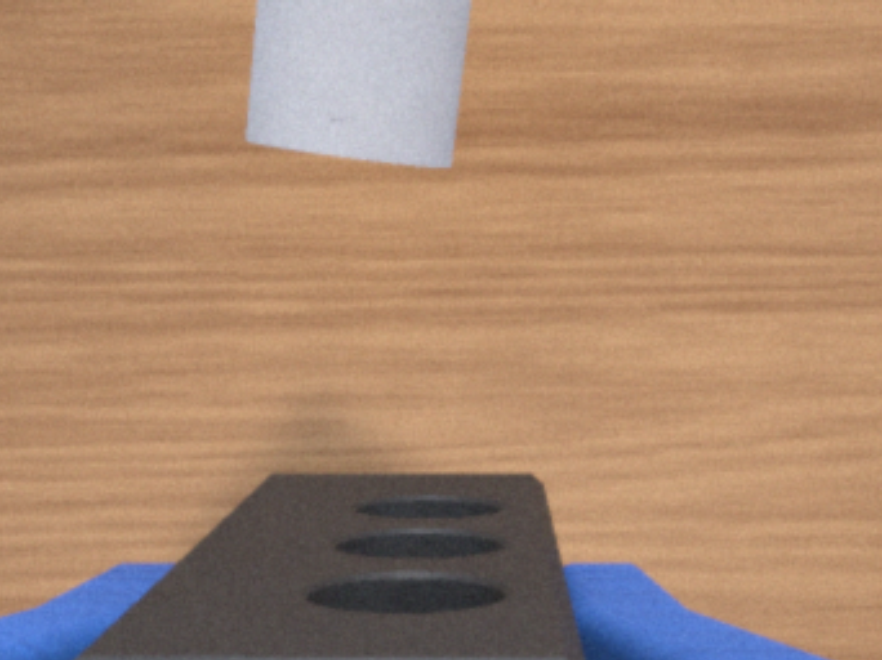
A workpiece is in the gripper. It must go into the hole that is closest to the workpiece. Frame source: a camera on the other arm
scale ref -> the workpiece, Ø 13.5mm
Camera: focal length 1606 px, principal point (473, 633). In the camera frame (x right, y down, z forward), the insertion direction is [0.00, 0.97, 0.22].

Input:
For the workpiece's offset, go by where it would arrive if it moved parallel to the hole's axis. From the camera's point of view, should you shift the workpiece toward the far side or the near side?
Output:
The far side
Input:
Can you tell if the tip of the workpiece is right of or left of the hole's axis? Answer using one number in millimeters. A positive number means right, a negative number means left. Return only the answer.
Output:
-3.5
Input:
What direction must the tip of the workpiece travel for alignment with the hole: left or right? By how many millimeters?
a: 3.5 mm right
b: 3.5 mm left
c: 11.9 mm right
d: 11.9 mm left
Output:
a
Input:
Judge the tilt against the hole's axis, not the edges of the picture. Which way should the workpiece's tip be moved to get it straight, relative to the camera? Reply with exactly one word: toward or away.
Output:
toward
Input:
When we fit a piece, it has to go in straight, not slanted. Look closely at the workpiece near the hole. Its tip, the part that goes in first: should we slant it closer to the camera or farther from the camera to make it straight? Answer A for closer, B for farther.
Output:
A
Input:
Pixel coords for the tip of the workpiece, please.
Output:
(349, 154)
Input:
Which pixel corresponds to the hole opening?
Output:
(406, 591)
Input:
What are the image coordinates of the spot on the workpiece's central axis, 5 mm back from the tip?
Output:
(357, 74)
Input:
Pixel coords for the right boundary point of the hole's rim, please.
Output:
(506, 590)
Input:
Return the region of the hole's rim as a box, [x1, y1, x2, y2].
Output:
[305, 572, 505, 612]
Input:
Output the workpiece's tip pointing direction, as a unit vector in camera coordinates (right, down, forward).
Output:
[-0.13, 0.94, 0.31]
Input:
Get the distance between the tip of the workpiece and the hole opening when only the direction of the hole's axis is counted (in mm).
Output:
29.7
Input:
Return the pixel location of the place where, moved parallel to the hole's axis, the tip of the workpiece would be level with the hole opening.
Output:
(356, 596)
